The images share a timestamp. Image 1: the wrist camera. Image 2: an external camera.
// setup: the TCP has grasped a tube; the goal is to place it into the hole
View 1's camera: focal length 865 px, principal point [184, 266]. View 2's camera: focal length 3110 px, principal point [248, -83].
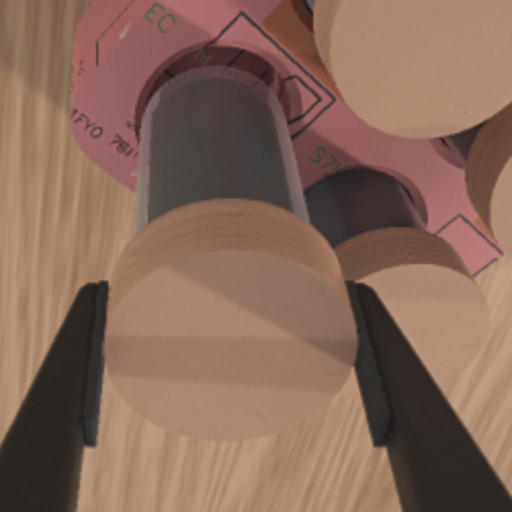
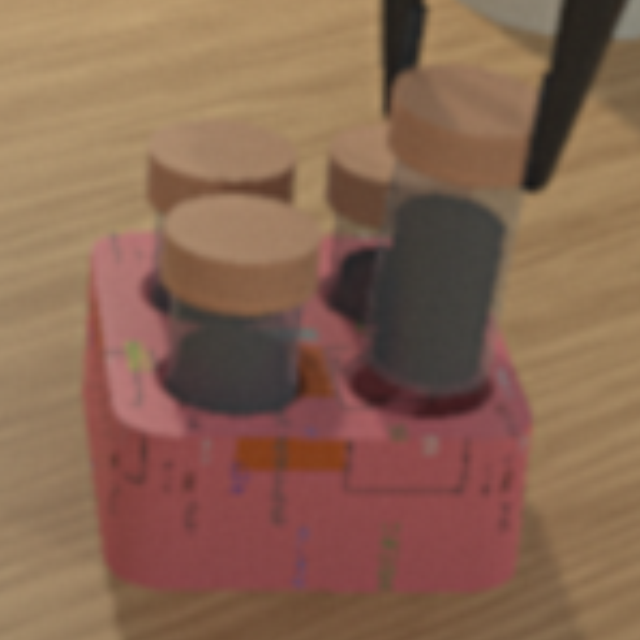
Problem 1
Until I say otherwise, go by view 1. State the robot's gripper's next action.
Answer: Tilt the tube's rear end 5 deg to the right, pivoting on its tip. Shift the tube 1.5 mm to the right and 0.6 mm further from the camera. Then push it straight in.
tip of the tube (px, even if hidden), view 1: [213, 132]
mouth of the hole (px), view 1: [218, 121]
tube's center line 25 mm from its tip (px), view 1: [218, 202]
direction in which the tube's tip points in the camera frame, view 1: [-0.01, -0.59, 0.81]
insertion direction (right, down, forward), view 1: [-0.09, -0.58, 0.81]
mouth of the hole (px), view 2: [417, 381]
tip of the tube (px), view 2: [424, 364]
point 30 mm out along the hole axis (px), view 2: [430, 253]
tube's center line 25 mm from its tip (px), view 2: [443, 260]
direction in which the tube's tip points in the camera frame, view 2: [-0.14, 0.92, 0.38]
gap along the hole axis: 4.8 mm
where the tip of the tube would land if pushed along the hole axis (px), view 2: [422, 384]
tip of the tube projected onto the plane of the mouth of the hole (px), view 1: [210, 120]

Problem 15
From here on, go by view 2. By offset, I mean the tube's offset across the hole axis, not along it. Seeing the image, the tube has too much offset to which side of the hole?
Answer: The right

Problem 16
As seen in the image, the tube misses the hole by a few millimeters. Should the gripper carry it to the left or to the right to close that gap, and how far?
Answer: To the left, 1.2 mm
